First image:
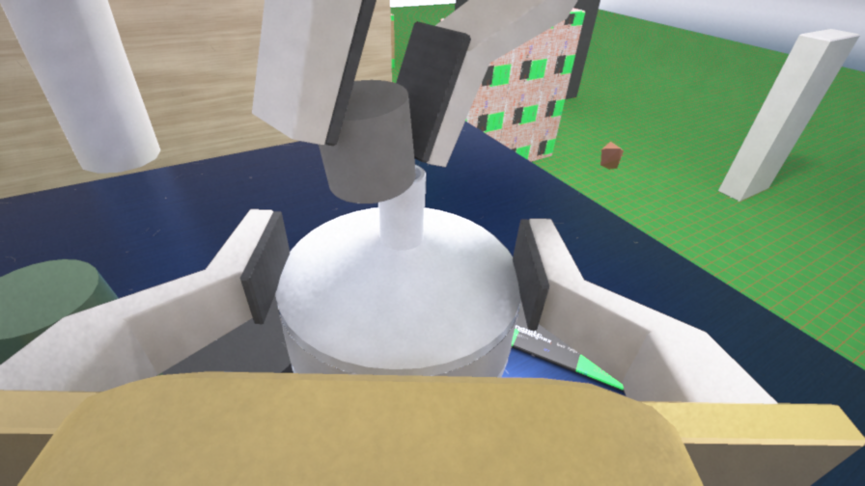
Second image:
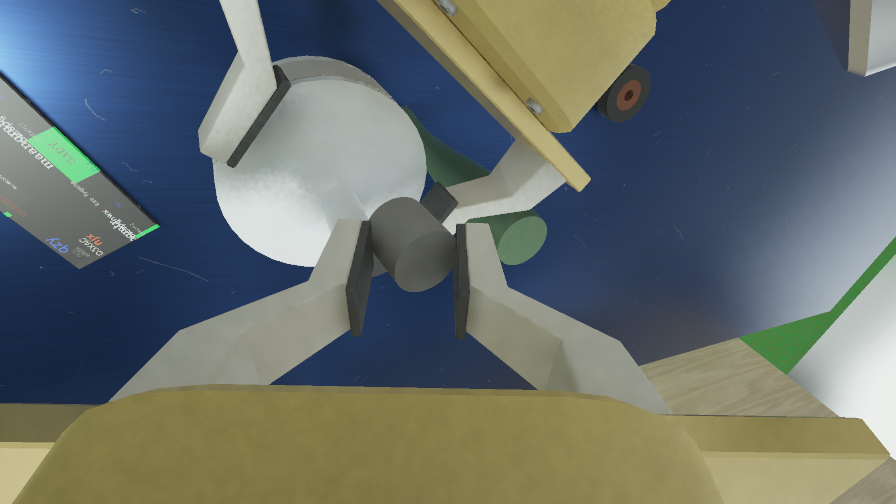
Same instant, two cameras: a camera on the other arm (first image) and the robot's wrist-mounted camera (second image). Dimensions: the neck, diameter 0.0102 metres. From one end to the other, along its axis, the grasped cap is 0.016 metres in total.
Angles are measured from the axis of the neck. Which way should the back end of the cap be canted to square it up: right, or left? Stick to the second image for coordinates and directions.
It should be canted left.
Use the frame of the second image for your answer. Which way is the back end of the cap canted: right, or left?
It's canted right.
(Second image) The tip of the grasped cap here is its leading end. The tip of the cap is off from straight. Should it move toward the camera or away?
away
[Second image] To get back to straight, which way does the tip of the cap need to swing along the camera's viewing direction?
Away from the camera
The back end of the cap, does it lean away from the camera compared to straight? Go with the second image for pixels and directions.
Yes
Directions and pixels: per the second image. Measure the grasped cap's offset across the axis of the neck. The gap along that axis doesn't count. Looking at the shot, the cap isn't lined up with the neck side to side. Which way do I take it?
Left
